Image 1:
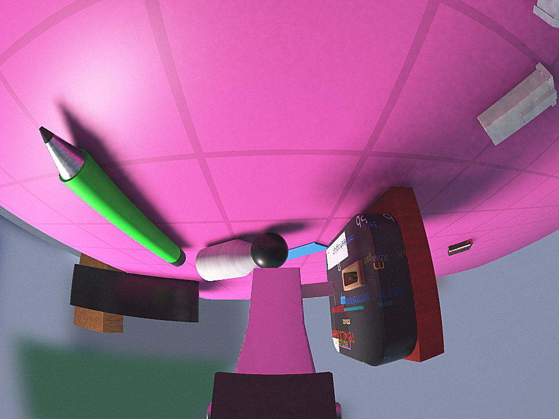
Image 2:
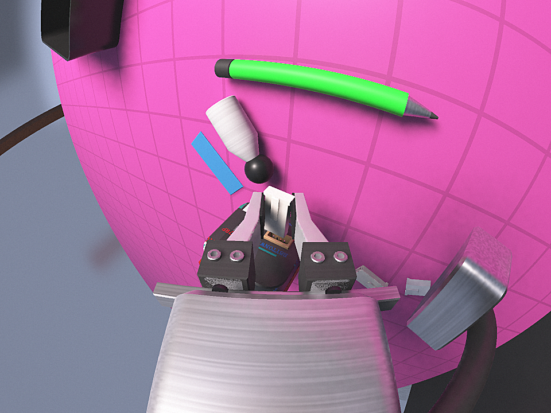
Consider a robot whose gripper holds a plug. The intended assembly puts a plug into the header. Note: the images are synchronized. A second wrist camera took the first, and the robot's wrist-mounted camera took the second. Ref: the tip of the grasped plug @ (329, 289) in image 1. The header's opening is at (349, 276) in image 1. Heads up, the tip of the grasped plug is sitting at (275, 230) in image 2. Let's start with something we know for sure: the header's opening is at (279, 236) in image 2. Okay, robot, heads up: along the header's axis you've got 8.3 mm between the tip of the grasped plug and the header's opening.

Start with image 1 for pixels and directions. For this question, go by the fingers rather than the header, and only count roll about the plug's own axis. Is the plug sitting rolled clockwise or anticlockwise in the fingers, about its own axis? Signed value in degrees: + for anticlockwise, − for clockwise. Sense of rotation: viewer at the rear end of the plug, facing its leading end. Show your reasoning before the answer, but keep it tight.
Across its leading end, its midline runs from (328, 282) to (329, 296)
Square in the fingers, that would run from (327, 284) to (330, 295)
So it's rolled about 29° clockwise
So: -29
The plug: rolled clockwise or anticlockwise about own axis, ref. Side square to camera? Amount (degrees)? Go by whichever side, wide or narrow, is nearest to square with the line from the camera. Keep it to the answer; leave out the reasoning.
Anticlockwise, 3°
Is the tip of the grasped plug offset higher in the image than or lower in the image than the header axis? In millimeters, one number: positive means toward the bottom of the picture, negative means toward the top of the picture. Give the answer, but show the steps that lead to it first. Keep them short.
Leading end at (329, 289), header at (349, 276)
Gap along the axis ≈ 8.3 mm
Pushed straight in, it lands at (349, 287)
Its miss has a component of 10.4 px toward the bottom of the picture
Scale that way ≈ 2.63 px/mm
Offset = 10.4 / 2.63 = 4.0 mm
So: 4.0
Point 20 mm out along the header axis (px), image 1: (297, 280)
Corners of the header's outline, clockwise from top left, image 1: (342, 272), (355, 265), (358, 281), (344, 286)
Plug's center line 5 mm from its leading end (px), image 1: (315, 291)
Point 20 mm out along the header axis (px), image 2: (282, 212)
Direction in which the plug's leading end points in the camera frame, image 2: [-0.06, 0.72, 0.69]
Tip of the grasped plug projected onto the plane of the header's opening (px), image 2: (274, 240)
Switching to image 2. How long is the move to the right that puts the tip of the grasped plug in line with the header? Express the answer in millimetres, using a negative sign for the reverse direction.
2.6
